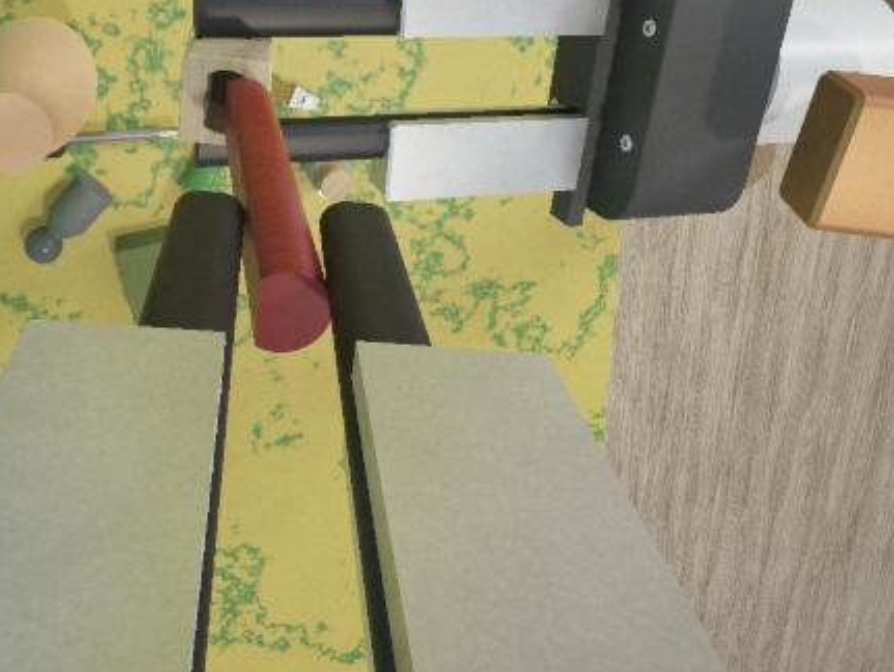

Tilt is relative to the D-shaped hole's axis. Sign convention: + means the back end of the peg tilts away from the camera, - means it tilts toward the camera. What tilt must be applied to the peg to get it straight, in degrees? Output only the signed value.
-5
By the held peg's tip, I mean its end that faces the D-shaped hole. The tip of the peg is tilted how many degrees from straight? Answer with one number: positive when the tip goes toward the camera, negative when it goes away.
+5°
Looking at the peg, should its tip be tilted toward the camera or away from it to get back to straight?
away
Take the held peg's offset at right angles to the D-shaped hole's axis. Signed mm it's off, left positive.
-4.7 mm
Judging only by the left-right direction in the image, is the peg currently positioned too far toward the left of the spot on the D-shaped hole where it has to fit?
No
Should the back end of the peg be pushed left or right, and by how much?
Left, 7°
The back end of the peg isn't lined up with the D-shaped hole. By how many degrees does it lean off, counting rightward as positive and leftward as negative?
+7°
